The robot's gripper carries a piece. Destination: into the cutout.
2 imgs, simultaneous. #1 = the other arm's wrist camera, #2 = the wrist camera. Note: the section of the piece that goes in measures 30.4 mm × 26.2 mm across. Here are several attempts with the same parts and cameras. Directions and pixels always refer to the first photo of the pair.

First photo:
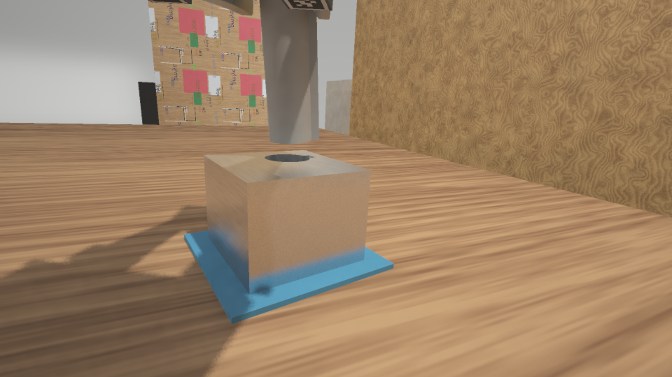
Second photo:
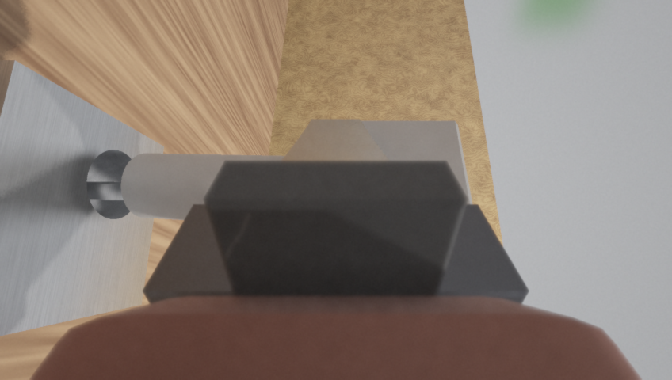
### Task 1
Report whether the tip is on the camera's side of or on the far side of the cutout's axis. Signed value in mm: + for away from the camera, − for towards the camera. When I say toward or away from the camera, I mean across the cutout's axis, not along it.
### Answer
1
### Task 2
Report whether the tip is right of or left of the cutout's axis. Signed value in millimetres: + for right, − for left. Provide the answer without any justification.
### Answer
2
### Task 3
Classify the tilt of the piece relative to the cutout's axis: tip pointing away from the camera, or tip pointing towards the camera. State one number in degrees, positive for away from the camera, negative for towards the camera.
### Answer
4.5
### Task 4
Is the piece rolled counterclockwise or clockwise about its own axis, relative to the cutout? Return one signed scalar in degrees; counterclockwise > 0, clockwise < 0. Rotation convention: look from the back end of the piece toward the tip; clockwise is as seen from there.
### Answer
-29.0
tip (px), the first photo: (291, 139)

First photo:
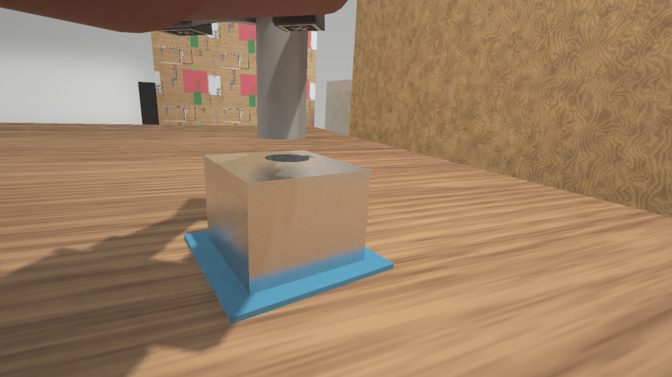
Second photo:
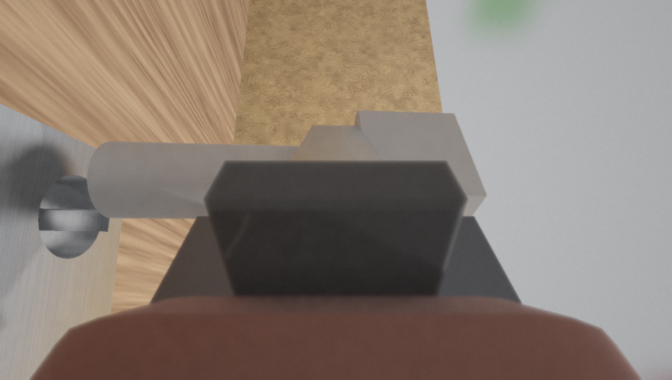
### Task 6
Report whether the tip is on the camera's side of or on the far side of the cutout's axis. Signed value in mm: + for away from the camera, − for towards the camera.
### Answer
11
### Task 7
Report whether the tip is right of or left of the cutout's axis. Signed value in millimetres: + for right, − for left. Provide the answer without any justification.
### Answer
-6
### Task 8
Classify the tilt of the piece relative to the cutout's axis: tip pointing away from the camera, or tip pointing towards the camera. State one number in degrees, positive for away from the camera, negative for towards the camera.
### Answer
0.0
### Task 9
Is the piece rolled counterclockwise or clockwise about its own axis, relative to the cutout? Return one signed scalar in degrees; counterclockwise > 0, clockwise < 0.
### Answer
-27.1
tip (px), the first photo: (278, 137)
